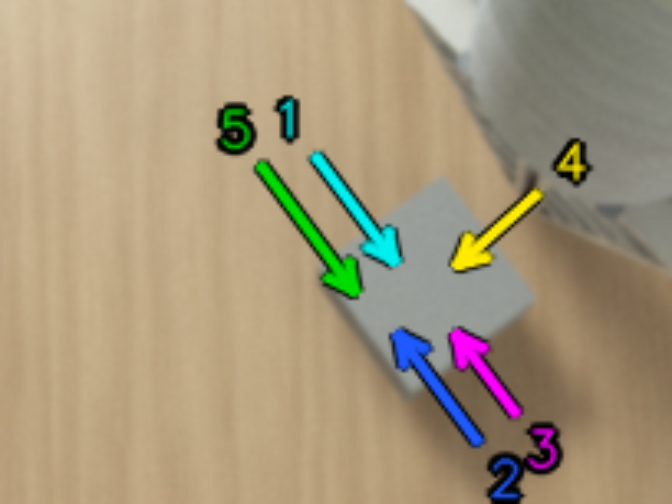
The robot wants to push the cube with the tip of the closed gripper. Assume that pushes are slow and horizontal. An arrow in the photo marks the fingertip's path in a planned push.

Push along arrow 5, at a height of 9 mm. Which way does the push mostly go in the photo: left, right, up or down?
down

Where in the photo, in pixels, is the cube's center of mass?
(423, 292)

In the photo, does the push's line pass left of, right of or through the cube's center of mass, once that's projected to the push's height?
Left of it

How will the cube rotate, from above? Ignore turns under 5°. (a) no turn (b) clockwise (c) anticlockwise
c
